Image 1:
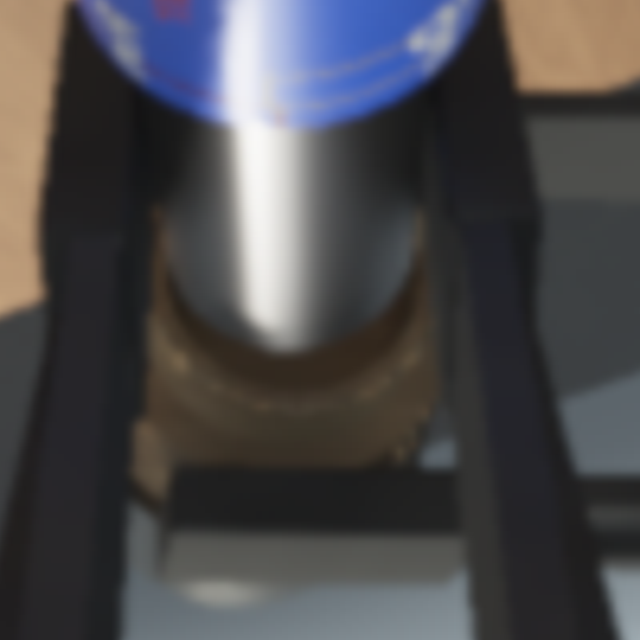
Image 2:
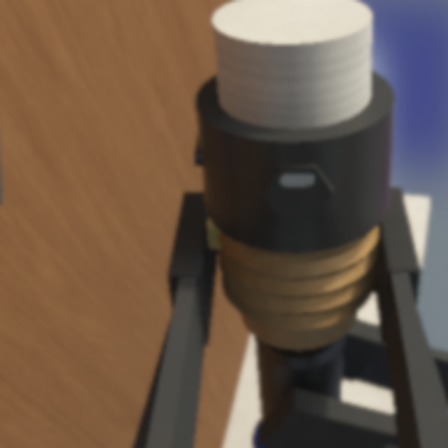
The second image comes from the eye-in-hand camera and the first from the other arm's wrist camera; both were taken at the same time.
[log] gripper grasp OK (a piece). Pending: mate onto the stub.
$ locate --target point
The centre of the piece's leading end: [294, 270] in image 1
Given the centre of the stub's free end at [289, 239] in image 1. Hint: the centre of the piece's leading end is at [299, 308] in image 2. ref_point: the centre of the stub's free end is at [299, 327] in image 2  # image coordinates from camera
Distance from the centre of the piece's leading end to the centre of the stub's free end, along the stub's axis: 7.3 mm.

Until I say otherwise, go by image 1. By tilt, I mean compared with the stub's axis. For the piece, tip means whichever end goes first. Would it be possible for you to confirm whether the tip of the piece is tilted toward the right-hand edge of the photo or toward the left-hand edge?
It is tilted toward the right-hand edge.

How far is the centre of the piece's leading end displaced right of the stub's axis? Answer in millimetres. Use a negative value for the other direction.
+0.4

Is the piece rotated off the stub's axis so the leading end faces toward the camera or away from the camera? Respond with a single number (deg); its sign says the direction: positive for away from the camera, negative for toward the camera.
-0.1
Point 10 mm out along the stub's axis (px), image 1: [290, 281]
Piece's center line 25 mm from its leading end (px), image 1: [264, 361]
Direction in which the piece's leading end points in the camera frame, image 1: [0.05, -0.47, -0.88]
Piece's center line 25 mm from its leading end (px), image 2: [297, 220]
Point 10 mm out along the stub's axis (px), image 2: [299, 299]
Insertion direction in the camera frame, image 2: [0.07, 0.74, 0.67]
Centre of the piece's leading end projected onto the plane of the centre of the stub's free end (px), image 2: [299, 328]
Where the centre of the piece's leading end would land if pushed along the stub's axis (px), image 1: [293, 238]

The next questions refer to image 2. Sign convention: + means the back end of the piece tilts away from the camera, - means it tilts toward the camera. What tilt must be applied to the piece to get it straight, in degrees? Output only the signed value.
-7.5

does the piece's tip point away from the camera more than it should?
no
